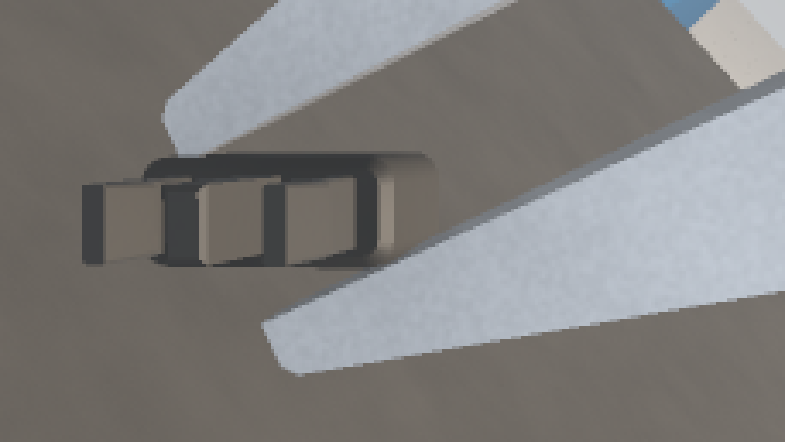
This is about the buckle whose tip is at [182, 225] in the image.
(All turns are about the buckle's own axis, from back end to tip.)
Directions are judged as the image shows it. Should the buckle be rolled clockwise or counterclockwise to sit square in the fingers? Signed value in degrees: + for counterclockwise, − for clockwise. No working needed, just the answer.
25
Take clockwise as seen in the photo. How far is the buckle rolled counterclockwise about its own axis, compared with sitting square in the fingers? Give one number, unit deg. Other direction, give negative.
-25
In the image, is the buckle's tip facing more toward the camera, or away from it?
Toward
